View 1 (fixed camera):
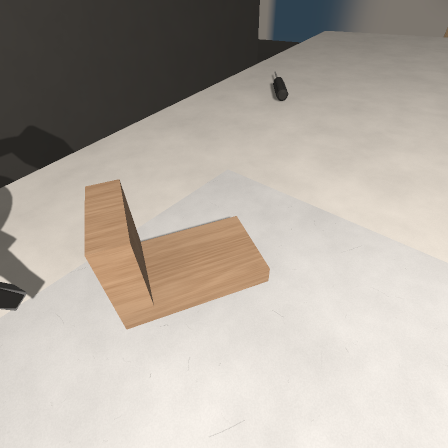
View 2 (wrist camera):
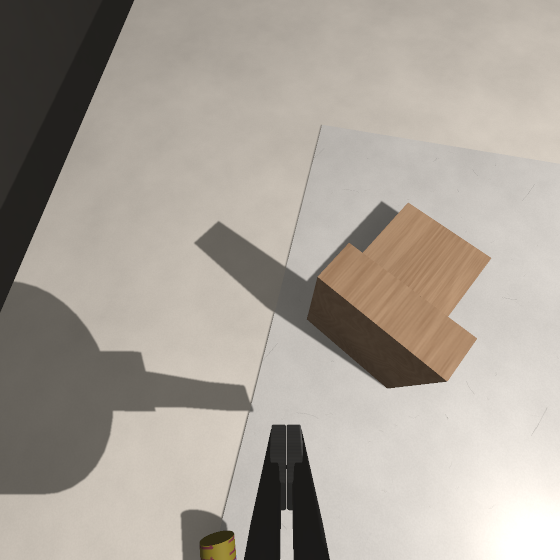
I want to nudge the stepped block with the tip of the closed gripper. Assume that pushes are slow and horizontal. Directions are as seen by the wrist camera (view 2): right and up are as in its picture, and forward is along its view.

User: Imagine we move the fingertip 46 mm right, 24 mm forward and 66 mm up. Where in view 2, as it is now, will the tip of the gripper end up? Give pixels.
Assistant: (372, 290)

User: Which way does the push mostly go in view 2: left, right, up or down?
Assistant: up

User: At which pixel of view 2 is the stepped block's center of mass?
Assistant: (389, 302)

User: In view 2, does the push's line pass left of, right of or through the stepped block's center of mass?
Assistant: Left of it

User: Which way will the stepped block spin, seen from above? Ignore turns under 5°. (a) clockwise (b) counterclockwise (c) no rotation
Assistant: a
